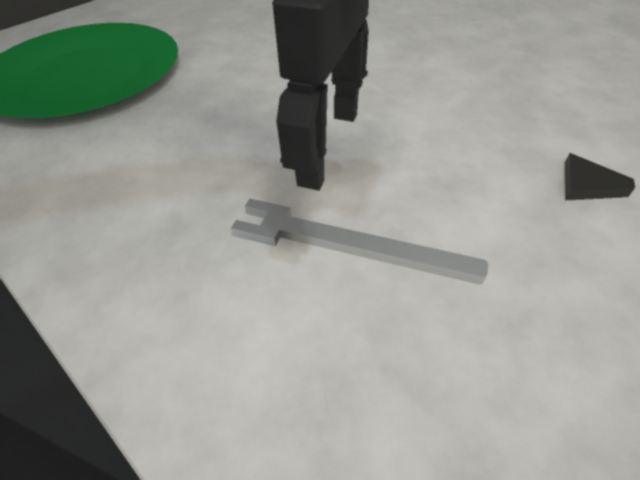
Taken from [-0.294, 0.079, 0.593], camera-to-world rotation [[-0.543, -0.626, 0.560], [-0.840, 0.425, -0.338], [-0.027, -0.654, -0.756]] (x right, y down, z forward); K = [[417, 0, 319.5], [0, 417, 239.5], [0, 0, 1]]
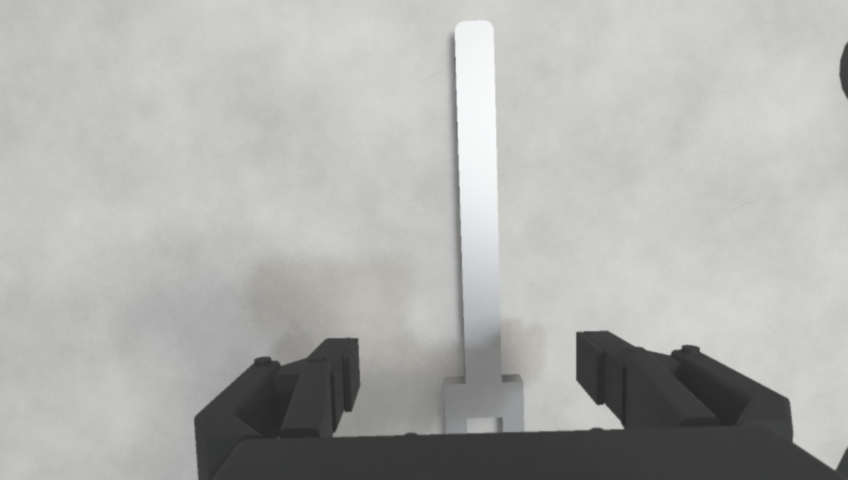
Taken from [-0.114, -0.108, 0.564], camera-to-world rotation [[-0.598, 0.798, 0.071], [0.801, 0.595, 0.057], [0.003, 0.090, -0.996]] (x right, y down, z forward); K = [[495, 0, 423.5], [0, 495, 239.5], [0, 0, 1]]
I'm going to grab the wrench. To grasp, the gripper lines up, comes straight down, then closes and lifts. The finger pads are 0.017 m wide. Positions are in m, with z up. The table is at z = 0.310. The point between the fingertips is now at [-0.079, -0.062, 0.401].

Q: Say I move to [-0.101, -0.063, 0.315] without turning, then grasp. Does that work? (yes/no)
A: yes

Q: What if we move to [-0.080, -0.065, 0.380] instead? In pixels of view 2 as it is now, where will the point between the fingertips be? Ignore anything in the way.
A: [459, 333]

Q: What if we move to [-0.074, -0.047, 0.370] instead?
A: [484, 364]
